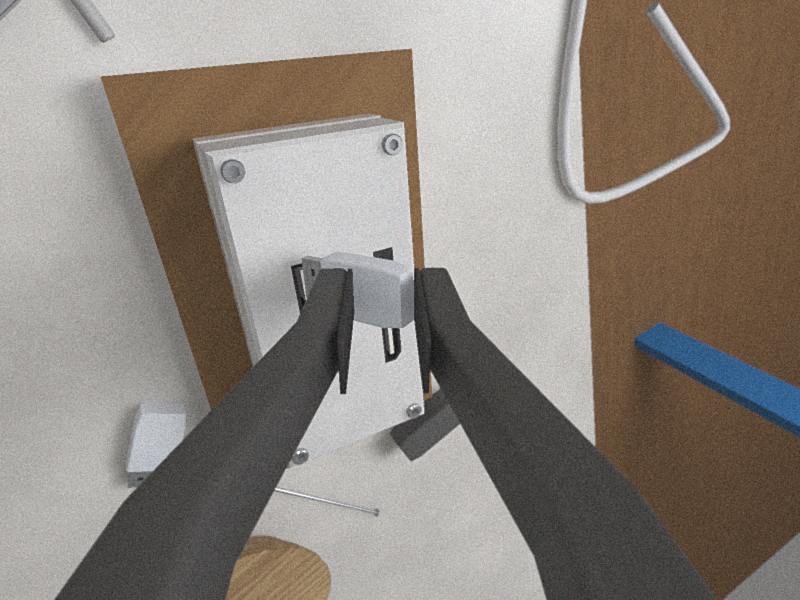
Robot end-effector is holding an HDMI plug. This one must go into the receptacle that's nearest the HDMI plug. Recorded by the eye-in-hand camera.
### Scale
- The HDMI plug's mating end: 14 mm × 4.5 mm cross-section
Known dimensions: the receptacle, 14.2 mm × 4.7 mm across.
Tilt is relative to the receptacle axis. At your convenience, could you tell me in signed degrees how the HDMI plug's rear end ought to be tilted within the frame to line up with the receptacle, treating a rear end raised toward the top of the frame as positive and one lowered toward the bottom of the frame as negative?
-3°

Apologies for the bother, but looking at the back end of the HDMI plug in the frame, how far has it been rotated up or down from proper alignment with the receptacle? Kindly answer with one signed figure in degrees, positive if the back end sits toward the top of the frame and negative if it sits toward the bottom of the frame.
+3°

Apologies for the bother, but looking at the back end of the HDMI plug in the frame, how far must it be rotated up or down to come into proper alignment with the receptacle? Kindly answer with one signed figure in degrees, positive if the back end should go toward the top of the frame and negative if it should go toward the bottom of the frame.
-3°

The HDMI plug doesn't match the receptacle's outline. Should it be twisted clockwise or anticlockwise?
anticlockwise

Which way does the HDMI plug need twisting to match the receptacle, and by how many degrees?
Counterclockwise, 5°

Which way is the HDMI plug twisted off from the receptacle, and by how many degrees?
Clockwise, 5°

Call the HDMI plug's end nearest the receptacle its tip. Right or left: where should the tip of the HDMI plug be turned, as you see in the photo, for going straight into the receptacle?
right

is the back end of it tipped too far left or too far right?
right

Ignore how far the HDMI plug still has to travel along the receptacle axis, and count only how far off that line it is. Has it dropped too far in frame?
No
